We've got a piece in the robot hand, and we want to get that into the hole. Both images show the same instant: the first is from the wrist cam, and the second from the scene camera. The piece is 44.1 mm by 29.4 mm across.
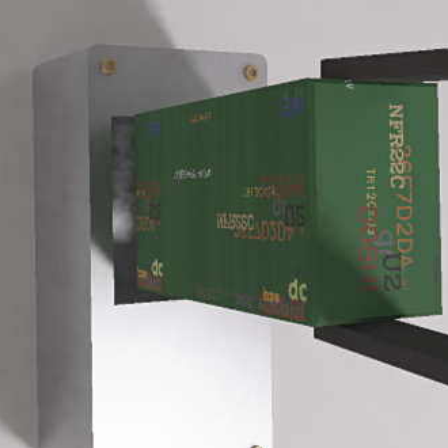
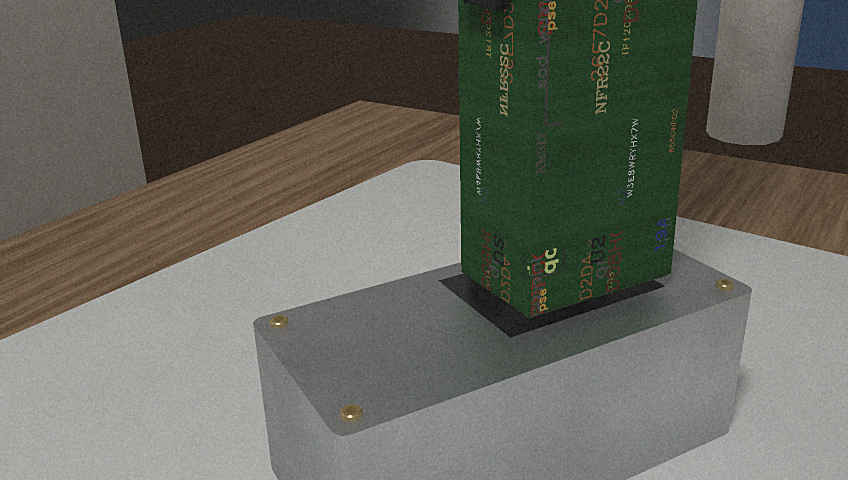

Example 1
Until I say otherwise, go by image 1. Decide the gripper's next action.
Move the piece 2.4 mm toward the bottom of the picture and 2.9 mm toward the viewer. Then guide it straight in.
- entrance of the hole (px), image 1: [171, 209]
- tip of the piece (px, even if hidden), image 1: [186, 200]
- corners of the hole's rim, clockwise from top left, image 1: [111, 115], [225, 118], [228, 296], [114, 305]
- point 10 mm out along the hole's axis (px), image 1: [189, 209]
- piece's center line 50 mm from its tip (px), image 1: [287, 200]
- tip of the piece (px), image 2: [564, 275]
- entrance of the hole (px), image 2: [550, 283]
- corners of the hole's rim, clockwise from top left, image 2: [438, 280], [582, 240], [665, 286], [510, 337]
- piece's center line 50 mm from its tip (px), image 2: [573, 81]
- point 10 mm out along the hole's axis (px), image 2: [551, 248]
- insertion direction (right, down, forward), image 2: [0.02, 0.91, 0.42]
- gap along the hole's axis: 3.0 mm
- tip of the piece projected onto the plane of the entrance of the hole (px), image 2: [564, 286]
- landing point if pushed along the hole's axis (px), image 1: [181, 200]
